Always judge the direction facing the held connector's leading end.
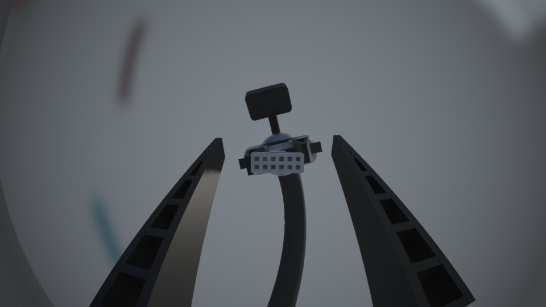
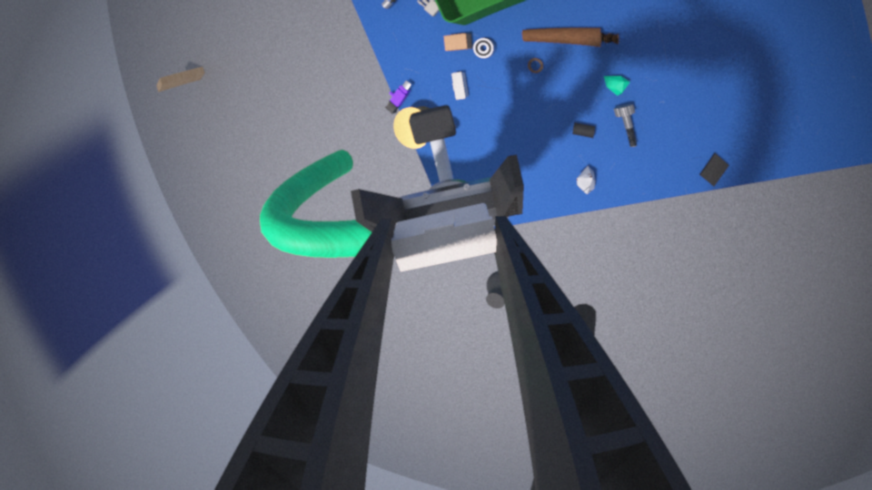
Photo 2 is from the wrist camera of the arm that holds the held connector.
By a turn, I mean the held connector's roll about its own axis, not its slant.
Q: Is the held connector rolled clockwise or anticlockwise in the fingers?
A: Clockwise
